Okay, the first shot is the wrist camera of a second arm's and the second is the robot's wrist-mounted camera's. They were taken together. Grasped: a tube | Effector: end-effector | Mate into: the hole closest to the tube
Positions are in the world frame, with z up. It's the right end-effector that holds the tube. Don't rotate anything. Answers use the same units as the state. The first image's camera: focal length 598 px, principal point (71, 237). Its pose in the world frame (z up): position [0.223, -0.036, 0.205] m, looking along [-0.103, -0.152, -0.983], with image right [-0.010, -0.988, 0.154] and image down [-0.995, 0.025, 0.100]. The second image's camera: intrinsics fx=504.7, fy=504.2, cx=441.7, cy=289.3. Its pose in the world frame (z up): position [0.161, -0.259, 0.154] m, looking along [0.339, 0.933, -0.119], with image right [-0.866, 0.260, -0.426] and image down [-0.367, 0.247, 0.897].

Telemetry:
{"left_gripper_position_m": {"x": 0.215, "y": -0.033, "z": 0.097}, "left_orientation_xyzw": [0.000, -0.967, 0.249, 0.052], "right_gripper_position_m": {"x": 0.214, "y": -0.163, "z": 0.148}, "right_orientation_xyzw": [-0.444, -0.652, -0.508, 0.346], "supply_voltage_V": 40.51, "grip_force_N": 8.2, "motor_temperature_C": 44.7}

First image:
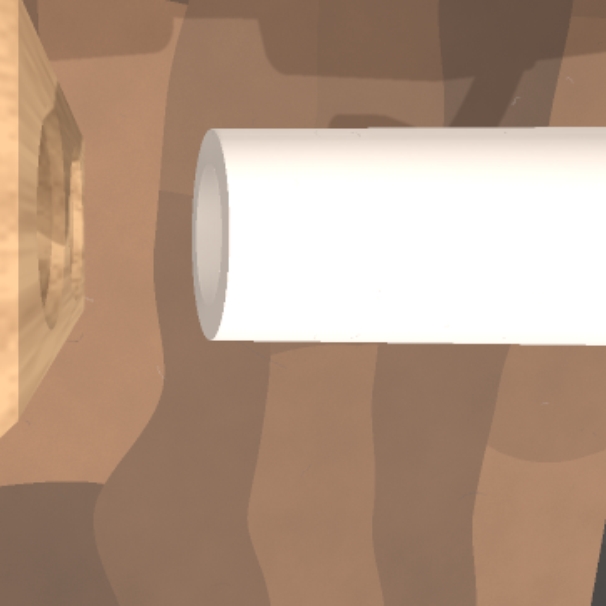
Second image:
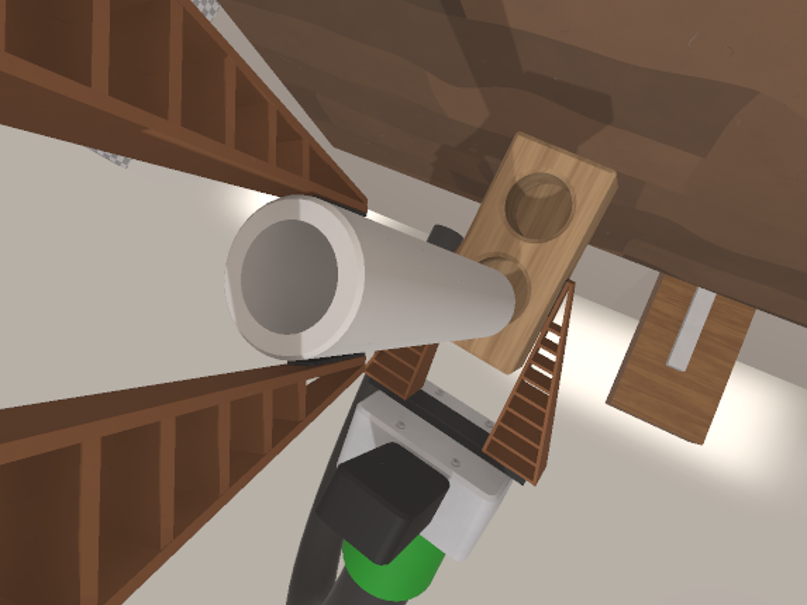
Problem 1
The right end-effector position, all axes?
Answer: {"x": 0.214, "y": -0.163, "z": 0.148}
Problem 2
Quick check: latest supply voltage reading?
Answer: 40.51 V
